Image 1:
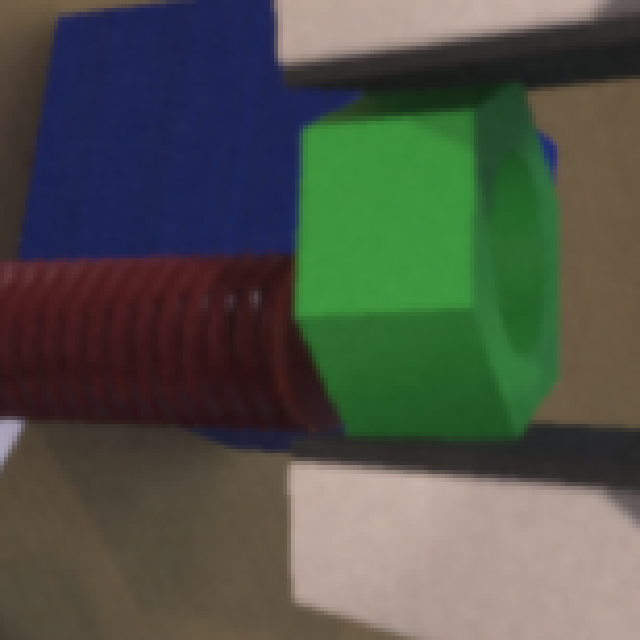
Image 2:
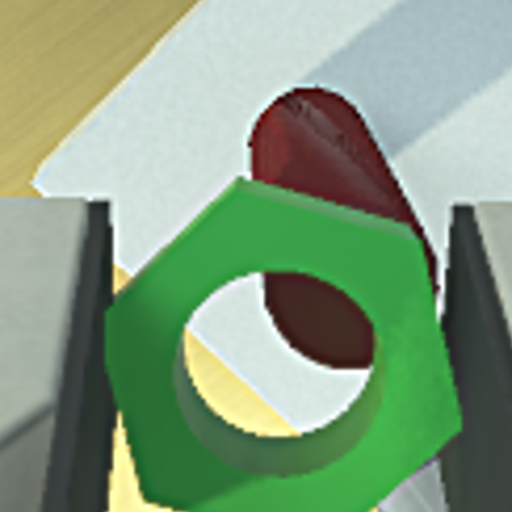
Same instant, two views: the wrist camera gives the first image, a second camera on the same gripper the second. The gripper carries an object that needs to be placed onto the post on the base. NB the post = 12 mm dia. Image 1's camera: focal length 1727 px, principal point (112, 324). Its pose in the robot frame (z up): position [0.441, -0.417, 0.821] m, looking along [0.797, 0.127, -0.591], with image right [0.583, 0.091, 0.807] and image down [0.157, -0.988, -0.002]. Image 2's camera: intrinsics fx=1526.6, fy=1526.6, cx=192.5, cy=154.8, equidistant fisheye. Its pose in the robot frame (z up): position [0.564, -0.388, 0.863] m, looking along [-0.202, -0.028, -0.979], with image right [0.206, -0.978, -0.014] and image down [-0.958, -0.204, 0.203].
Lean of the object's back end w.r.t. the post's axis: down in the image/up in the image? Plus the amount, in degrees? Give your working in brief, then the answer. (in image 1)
Leading end at (354, 264)
10 mm back along its center line: (516, 253)
If it were straight, that would be at (508, 261)
The difference has a component of 7.9 px up in the image
At about 17.13 px/mm, that's 7.9 / 17.13 = 0.5 mm
Its back end leans asin(0.5 / 10) = 3° that way, so its leading end points down in the image
So: 3° up
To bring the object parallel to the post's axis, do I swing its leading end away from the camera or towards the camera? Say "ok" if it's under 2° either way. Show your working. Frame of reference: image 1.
Leading end at (354, 264)
10 mm back along its center line: (516, 253)
If it were straight, that would be at (508, 261)
The difference has a component of 10.1 px away from the camera
At about 6.92 px/mm, that's 10.1 / 6.92 = 1.5 mm
Its back end leans asin(1.5 / 10) = 9° that way, so its leading end points towards the camera
So: away
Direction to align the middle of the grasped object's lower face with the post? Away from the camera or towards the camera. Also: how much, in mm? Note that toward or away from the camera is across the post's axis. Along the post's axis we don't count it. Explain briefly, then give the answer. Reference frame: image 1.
Image 1: leading end at (354, 264), post at (328, 342)
Image 2: leading end at (279, 343), post at (353, 289)
Let g be the gap along the axis, d the offset away from image 1's camera, and s the offset downward in image 1
s ≈ -4.8 mm
In image 1 it looks 1.6 mm out along the axis: 0.87 g + 0.49 d + 0.01 s = 1.6
In image 2 it looks 1.9 mm out along the axis: 0.3 g - 0.9 d + 0.32 s = 1.9
Solving: g = 3.4 mm, d = -2.7 mm
So: 2.7 mm away
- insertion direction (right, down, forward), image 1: [-0.81, 0.00, 0.59]
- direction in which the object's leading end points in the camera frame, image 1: [-0.88, 0.05, 0.47]
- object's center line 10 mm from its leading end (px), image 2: (280, 374)
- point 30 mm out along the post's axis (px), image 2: (407, 472)
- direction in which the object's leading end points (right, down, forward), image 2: [0.05, -0.06, 1.00]
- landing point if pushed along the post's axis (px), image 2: (277, 327)
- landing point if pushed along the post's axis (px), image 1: (306, 265)
